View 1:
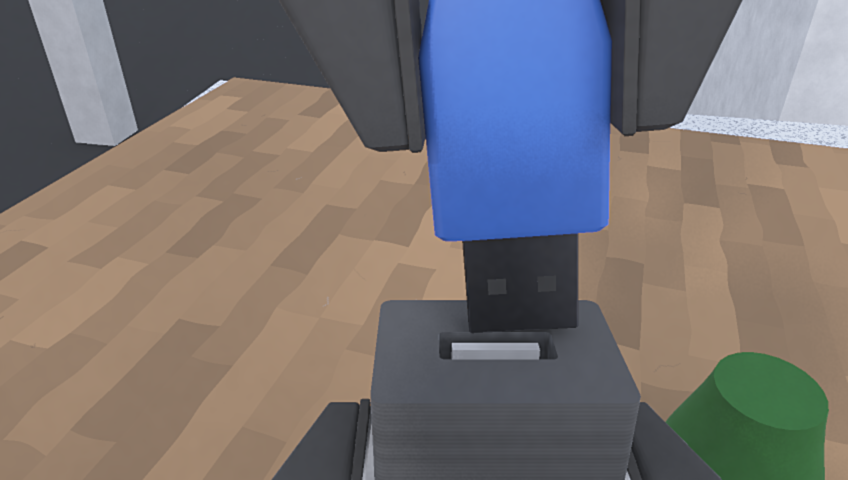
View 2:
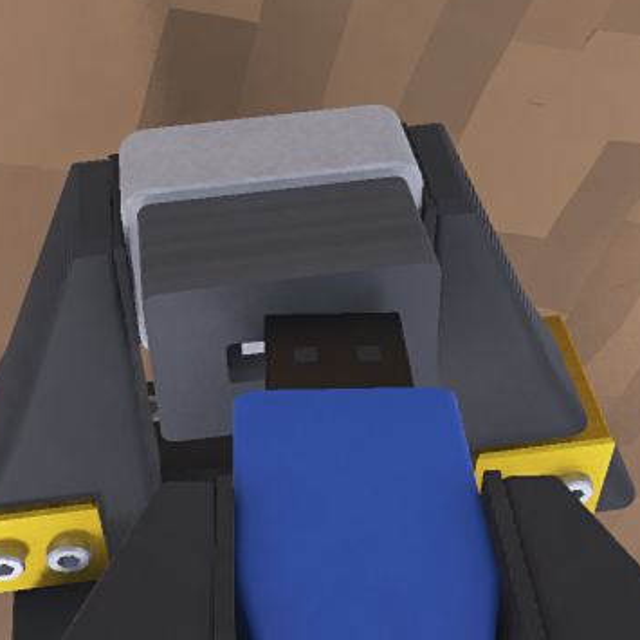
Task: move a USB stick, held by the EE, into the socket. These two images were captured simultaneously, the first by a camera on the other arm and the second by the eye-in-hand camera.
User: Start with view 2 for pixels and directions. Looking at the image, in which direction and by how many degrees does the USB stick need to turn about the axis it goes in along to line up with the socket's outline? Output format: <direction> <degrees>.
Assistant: counterclockwise 3
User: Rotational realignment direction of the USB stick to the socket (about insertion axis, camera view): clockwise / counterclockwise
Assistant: counterclockwise
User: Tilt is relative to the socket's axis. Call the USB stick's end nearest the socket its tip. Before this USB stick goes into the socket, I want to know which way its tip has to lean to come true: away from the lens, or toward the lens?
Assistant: Toward the lens
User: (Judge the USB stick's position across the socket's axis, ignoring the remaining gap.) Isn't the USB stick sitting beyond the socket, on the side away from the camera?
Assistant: No
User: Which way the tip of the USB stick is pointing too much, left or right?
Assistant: It points too much to the right.
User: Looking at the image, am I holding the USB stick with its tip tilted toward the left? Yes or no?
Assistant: No
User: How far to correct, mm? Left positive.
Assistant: 3.6 mm
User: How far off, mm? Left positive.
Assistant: -3.6 mm
